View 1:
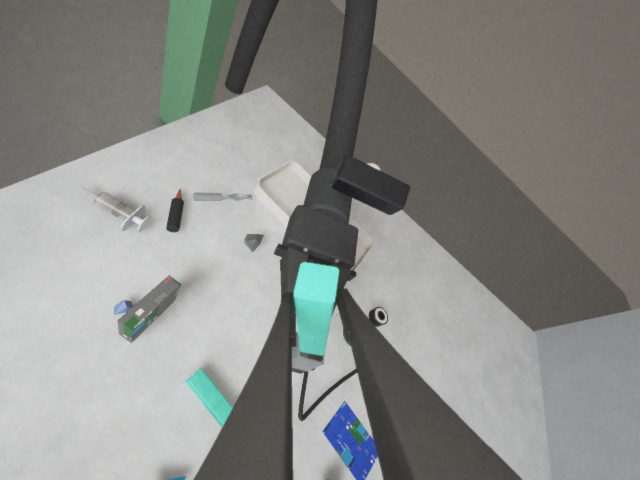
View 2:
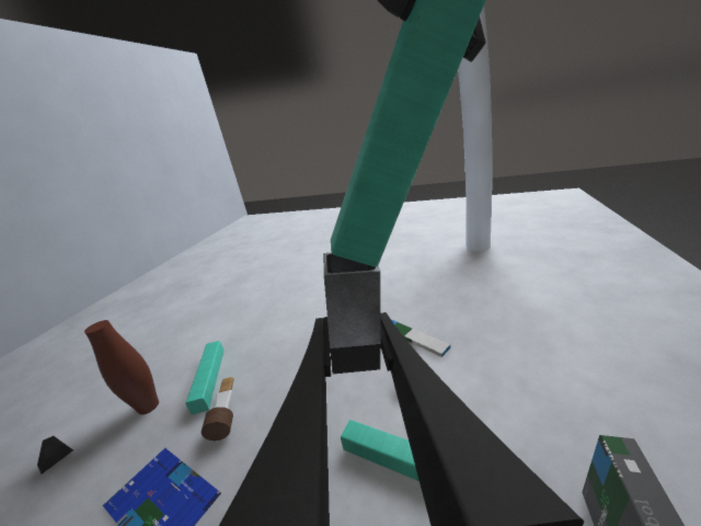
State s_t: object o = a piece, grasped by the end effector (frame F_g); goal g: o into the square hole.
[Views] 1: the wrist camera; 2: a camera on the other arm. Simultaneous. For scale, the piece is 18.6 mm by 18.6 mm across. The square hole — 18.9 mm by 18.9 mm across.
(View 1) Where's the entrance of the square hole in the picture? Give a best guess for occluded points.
(312, 345)
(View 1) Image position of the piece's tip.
(314, 340)
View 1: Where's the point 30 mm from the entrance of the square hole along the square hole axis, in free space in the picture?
(329, 336)
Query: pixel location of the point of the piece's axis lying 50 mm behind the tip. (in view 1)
(315, 317)
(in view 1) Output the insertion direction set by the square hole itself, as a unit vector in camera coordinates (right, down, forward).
[-0.40, 0.50, 0.77]
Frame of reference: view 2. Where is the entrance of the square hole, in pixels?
(349, 261)
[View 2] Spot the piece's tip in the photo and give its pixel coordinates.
(353, 252)
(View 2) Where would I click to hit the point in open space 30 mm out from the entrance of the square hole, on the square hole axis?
(346, 186)
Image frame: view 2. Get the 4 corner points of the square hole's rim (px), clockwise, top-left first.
(326, 254), (369, 250), (376, 269), (326, 273)
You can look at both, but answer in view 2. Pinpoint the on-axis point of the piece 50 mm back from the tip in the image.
(402, 118)
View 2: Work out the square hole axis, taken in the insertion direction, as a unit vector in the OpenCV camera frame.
[0.04, 0.90, 0.43]
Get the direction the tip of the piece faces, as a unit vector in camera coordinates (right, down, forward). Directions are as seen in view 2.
[-0.32, 0.88, 0.35]
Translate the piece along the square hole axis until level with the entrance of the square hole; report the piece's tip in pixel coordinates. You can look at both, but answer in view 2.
(353, 263)
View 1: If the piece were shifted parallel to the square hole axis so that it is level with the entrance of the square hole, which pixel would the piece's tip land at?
(311, 342)
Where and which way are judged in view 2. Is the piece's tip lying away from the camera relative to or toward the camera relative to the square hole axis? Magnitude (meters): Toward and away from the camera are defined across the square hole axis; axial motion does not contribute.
toward, 0.0021 m
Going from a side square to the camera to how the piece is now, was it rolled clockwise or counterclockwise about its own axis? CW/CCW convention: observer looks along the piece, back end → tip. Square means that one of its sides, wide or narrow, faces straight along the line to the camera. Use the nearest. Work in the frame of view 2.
counterclockwise
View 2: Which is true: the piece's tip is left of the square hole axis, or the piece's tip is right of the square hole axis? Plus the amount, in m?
right, 0.0015 m
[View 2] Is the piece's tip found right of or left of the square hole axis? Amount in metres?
right, 0.0015 m
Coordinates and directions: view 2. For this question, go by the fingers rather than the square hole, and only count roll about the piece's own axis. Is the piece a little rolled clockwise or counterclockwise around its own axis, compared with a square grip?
clockwise
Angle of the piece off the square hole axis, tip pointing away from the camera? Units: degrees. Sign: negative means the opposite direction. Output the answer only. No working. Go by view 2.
-3.4
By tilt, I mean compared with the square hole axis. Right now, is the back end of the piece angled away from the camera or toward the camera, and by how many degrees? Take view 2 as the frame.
Away from the camera, 3.4 degrees
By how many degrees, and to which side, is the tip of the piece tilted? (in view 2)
21.4° to the left
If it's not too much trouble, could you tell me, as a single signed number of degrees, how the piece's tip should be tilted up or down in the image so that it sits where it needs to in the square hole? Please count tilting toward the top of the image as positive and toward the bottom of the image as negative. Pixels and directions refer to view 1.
+12.8°
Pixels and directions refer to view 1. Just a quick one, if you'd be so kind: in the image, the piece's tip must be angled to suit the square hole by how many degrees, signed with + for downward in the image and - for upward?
-12.8°
